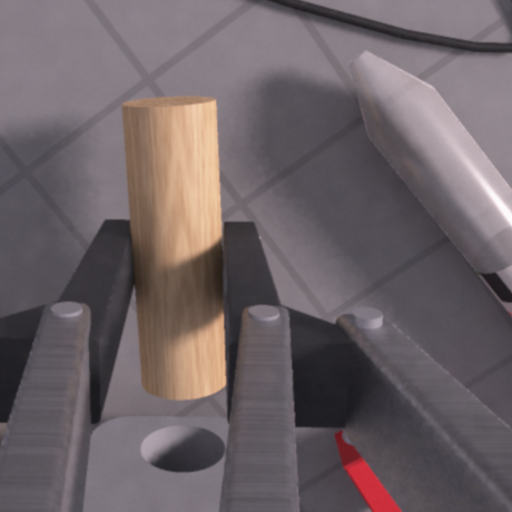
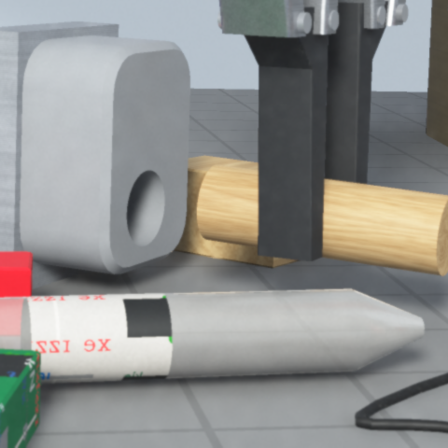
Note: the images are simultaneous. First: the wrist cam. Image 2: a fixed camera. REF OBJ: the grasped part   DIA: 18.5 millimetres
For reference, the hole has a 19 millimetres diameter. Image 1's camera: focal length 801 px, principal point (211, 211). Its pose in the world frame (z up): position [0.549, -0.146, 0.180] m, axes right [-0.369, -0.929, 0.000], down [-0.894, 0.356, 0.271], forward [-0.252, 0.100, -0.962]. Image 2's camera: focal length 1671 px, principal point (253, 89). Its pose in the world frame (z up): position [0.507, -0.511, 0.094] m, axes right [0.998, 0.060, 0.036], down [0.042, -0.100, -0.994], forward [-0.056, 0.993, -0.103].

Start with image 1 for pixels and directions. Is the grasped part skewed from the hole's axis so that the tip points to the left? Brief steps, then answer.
Tip at (184, 379)
50 mm back along its center line: (171, 148)
If it were straight, that would be at (187, 149)
The difference has a component of 15.8 px to the left
At about 5.06 px/mm, that's 15.8 / 5.06 = 3.1 mm
Its back end leans asin(3.1 / 50) = 4° that way, so its tip points to the right
So: No
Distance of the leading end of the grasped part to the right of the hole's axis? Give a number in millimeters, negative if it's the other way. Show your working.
Tip at (184, 379), hole at (183, 447)
Gap along the axis ≈ 18.8 mm
Pushed straight in, it lands at (184, 456)
Its miss has a component of 1.2 px to the right
Scale that way ≈ 4.51 px/mm
Offset = 1.2 / 4.51 = 0.3 mm
So: 0.3
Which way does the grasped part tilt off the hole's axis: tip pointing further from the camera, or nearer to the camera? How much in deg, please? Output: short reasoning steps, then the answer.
Tip at (184, 379)
50 mm back along its center line: (171, 148)
If it were straight, that would be at (187, 149)
The difference has a component of 1.8 px further from the camera
At about 1.0 px/mm, that's 1.8 / 1.0 = 1.8 mm
Its back end leans asin(1.8 / 50) = 2° that way, so its tip points nearer to the camera
So: Nearer, 2 degrees
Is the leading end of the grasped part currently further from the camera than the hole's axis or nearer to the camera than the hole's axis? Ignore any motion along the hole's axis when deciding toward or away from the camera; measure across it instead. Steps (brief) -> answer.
Image 1: tip at (184, 379), hole at (183, 447)
Image 2: tip at (212, 202), hole at (146, 208)
Let g be the gap along the axis, d the offset away from image 1's camera, and s the offset to the right in image 1
s ≈ 0.3 mm
In image 1 it looks 14.0 mm out along the axis: 0.85 g + 0.53 d = 14.0
In image 2 it looks -3.4 mm across the axis (down is positive): 0.97 d + 0.23 s = -3.4
Solving: g = 18.7 mm, d = -3.6 mm
So: Nearer
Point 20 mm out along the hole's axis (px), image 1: (183, 366)
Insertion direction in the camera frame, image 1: [-0.02, 0.96, 0.27]
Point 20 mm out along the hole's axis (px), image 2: (217, 217)
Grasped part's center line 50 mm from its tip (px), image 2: (409, 230)
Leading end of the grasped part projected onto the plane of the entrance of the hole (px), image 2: (145, 194)
